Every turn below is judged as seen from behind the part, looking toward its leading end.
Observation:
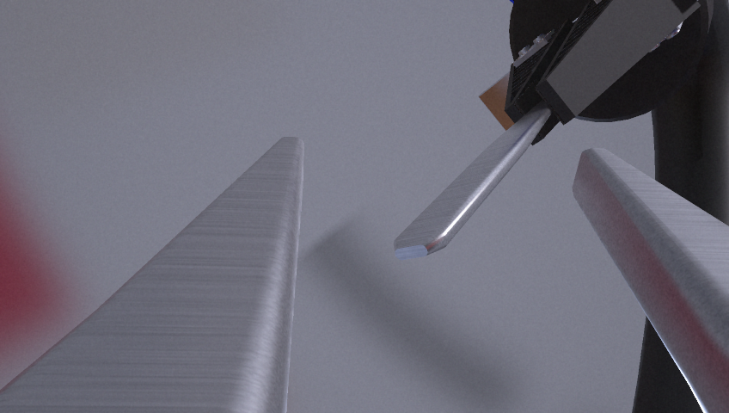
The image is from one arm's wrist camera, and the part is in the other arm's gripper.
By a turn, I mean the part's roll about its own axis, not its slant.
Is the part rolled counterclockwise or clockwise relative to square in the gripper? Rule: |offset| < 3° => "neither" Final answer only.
counterclockwise
